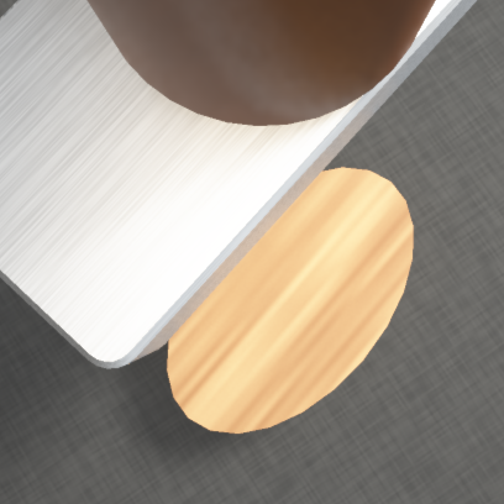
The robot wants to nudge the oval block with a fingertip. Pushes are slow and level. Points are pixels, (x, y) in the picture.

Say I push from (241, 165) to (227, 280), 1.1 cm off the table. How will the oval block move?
It slides, and turns counterclockwise by about 20° (seen from above).
